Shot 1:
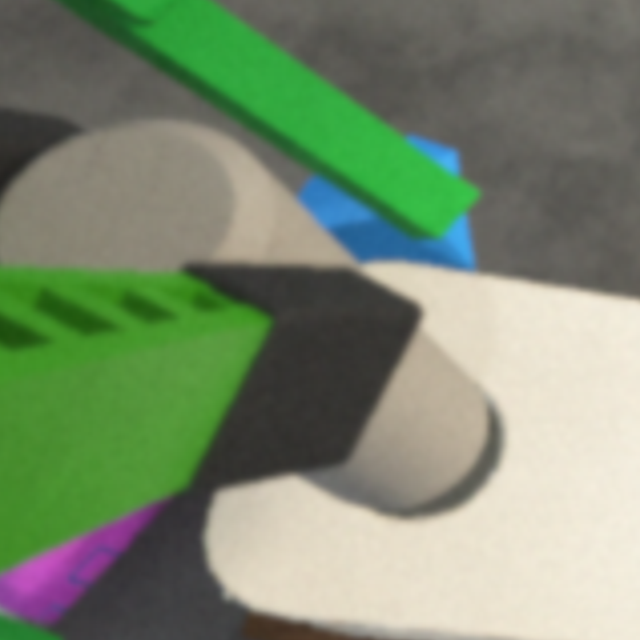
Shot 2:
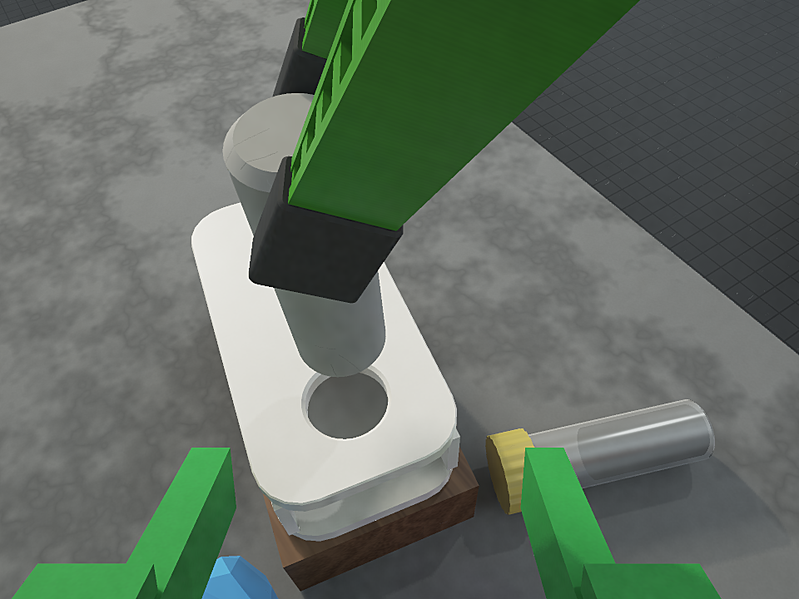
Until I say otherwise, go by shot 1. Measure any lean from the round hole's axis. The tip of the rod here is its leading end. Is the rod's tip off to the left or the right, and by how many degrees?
The right, 4°
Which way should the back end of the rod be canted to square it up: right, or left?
It should be canted right.
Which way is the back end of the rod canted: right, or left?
It's canted left.
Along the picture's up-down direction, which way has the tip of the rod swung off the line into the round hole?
Downward
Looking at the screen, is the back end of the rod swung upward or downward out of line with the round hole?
upward
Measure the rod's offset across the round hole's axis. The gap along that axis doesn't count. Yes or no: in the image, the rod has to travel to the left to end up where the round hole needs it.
Yes
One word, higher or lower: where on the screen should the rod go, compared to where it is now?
higher
